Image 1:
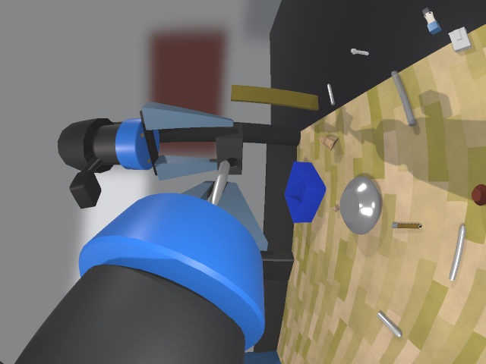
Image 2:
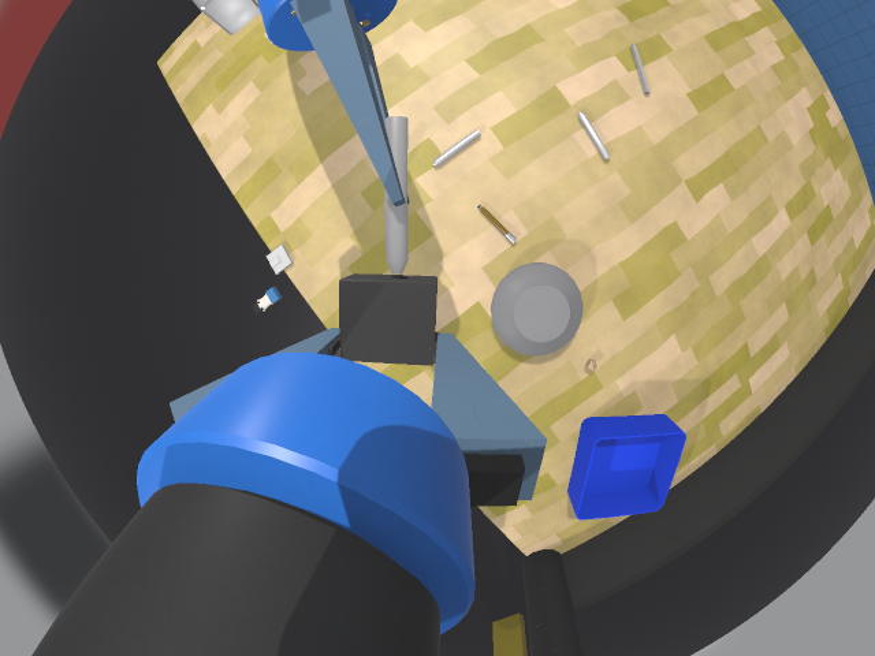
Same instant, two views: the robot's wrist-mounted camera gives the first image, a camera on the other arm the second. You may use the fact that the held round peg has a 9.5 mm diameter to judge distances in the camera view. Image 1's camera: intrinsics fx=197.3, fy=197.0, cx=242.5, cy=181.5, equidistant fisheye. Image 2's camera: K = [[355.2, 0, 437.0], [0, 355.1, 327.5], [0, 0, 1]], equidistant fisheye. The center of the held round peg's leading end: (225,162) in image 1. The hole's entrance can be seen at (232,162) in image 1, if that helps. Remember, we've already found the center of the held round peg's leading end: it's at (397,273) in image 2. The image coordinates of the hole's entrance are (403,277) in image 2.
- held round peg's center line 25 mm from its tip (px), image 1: (221,177)
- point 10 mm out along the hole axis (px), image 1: (231,168)
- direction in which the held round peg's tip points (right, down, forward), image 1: [0.06, -0.61, 0.79]
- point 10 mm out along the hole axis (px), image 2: (404,254)
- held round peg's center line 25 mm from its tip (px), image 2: (396,215)
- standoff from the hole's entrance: 2.2 mm
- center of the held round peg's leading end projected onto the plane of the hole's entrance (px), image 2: (397,278)
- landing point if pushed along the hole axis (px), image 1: (225,160)
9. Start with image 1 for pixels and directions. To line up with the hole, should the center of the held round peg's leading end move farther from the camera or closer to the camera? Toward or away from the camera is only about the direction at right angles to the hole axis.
farther
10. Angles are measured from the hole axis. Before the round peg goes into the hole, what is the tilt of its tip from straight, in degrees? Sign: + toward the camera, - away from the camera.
-2°
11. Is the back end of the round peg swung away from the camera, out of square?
No
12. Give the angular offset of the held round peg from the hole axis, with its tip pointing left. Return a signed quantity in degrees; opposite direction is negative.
-6
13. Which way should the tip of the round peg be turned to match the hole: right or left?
Left
